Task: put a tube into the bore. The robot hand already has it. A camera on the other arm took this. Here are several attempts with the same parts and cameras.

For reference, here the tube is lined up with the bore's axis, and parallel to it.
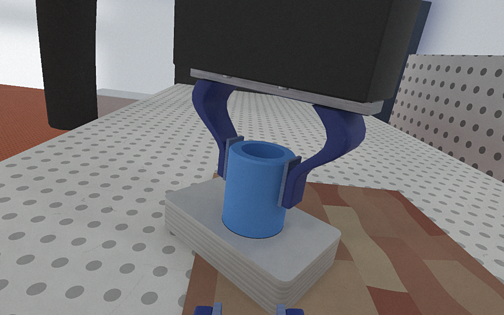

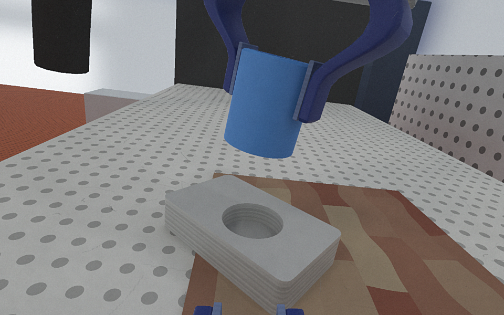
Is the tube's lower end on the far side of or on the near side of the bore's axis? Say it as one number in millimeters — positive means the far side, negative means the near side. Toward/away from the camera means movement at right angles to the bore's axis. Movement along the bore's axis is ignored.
-5
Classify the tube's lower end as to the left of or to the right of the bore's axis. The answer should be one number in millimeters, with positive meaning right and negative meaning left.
-3
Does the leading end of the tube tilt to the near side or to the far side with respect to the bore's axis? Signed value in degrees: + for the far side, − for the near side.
1
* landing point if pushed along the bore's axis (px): (247, 222)
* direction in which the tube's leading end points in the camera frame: [-0.23, 0.90, 0.37]

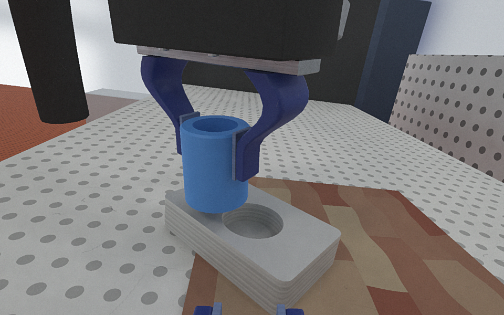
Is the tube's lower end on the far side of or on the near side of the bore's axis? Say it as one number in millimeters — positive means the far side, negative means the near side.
4
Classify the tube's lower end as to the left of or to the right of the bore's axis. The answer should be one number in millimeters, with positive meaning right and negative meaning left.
-24
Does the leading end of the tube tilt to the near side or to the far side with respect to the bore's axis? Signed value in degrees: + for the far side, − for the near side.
4
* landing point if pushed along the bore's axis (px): (215, 211)
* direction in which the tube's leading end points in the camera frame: [-0.04, 0.91, 0.42]

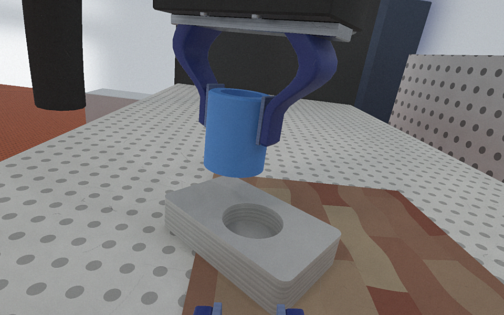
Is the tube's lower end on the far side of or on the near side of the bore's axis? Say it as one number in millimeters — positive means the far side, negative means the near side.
16
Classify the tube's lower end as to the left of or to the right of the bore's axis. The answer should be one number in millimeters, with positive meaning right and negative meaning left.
-16
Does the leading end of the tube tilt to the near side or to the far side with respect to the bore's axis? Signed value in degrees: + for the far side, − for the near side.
0
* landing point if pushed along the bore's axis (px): (229, 203)
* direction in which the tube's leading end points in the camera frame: [-0.12, 0.93, 0.35]

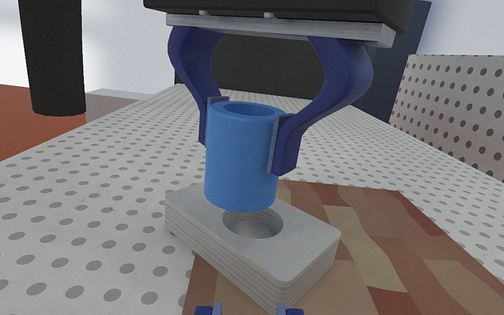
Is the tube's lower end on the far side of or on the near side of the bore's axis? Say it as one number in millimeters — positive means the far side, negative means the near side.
-16
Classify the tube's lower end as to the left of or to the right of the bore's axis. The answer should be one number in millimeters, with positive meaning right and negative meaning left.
-10
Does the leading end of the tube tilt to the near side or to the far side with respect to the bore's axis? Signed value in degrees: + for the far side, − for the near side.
2
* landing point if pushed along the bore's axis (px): (235, 232)
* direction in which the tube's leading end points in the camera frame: [-0.11, 0.92, 0.37]

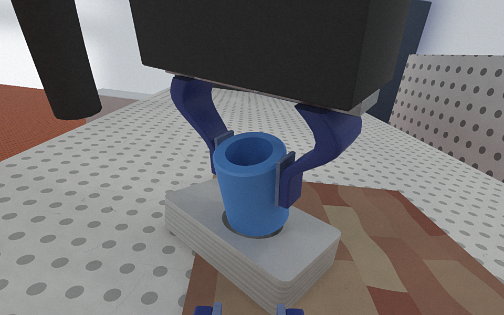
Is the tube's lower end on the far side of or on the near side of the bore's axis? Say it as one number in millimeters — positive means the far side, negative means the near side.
-1
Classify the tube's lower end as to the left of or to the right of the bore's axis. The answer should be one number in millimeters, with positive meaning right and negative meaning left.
2
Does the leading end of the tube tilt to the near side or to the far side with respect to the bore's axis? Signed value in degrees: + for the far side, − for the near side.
18
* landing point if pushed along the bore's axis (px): (256, 220)
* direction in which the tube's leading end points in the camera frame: [0.11, 0.79, 0.60]

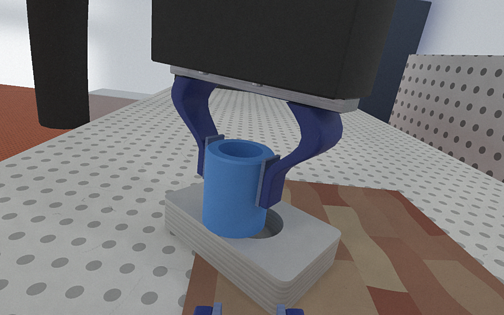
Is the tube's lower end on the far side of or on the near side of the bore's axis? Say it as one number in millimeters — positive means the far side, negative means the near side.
-3
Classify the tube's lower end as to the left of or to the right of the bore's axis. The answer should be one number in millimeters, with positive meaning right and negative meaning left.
-12
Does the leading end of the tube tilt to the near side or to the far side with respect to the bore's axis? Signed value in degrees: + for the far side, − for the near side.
1
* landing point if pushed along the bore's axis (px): (233, 219)
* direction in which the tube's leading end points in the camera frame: [-0.11, 0.93, 0.36]

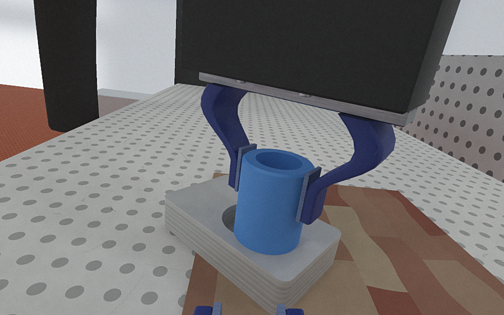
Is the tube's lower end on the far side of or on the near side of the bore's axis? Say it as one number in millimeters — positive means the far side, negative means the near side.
-12
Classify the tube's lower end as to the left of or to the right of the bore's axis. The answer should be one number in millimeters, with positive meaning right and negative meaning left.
10
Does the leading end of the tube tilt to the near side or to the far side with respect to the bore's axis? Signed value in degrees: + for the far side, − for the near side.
0
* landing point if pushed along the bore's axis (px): (266, 233)
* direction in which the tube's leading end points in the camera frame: [-0.12, 0.93, 0.35]
